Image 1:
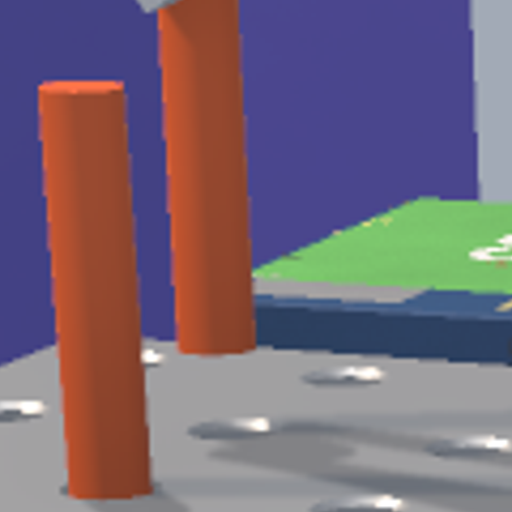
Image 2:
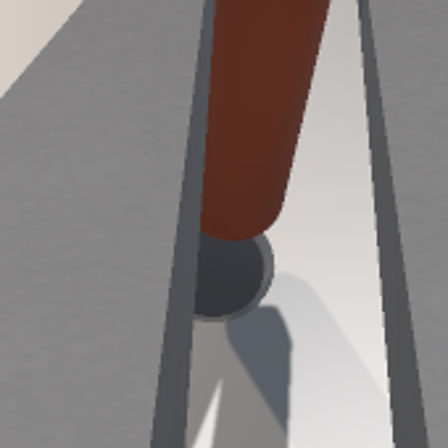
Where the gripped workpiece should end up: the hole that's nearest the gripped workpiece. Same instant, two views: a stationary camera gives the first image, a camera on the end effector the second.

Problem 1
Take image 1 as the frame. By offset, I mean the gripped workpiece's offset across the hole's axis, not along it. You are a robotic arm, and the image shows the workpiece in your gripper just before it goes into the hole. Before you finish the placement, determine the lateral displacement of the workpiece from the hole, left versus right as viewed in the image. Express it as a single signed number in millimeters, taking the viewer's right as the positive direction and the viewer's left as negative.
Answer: -2 mm

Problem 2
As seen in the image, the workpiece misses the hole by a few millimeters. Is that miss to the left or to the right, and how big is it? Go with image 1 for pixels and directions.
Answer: To the left, 2 mm

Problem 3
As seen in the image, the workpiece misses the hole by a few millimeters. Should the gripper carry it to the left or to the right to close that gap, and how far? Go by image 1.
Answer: To the right, 2 mm

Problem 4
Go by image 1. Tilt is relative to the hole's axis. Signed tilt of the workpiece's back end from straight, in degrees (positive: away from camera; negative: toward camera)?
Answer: +3°

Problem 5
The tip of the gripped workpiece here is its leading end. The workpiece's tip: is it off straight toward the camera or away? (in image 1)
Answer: Toward, by 3°.

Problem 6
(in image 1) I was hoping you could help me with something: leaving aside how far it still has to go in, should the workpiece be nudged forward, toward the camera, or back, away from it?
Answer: forward

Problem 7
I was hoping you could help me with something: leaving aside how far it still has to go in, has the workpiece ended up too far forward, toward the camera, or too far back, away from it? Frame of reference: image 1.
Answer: back

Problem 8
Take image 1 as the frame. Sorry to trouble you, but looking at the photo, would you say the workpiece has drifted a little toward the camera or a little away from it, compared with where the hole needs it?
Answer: away
